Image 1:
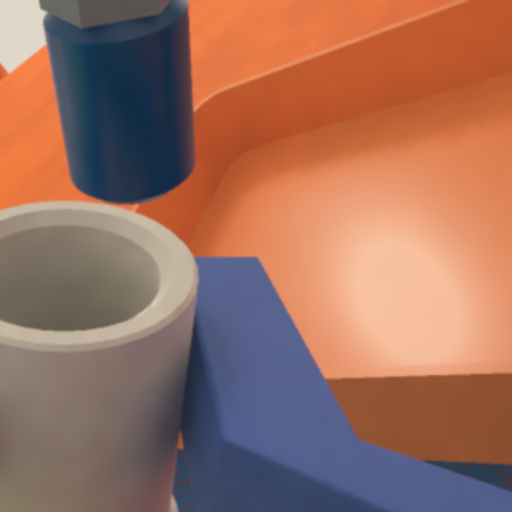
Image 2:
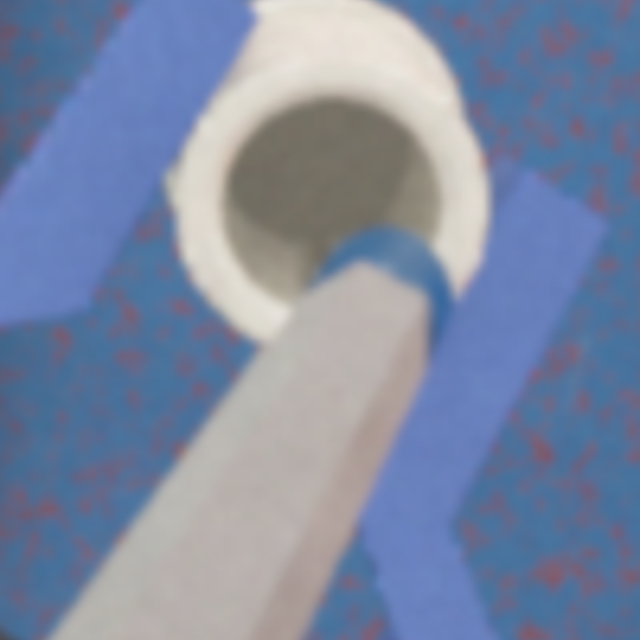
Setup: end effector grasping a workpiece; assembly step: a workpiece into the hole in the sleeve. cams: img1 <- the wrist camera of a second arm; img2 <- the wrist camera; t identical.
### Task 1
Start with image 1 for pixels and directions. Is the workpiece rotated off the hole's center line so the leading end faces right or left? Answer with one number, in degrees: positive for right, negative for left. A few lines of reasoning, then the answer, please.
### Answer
Leading end at (132, 175)
10 mm back along its center line: (119, 54)
If it were straight, that would be at (140, 47)
The difference has a component of 20.9 px left
At about 14.26 px/mm, that's 20.9 / 14.26 = 1.5 mm
Its back end leans asin(1.5 / 10) = 9° that way, so its leading end points right
Answer: 9

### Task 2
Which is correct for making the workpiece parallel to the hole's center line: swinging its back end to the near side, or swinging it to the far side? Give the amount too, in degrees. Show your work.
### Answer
If it were straight, the workpiece would be seen about 63° from end-on
It's seen about 57° from end-on
Its back end leans 63 - 57 = 6° to the near side, so its leading end points to the far side
Answer: 6 degrees to the far side
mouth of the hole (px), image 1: (64, 263)
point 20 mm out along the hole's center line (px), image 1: (63, 30)
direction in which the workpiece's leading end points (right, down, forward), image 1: [0.16, 0.71, 0.69]
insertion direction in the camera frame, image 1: [0.00, 0.79, 0.62]
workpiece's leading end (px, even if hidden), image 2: (387, 291)
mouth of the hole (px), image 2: (331, 209)
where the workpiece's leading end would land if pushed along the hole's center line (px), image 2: (379, 267)
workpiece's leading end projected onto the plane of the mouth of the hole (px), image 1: (127, 275)

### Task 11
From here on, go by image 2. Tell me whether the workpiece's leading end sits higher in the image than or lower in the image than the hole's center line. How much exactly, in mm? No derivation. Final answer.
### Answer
4.4 mm lower

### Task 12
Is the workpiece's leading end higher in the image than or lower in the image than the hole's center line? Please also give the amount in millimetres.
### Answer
4.4 mm lower

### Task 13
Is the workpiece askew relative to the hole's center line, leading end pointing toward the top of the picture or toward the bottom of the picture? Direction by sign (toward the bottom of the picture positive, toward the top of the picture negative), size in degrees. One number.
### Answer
-1

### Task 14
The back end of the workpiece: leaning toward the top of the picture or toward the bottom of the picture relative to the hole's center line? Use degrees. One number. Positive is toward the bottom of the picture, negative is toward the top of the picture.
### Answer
1
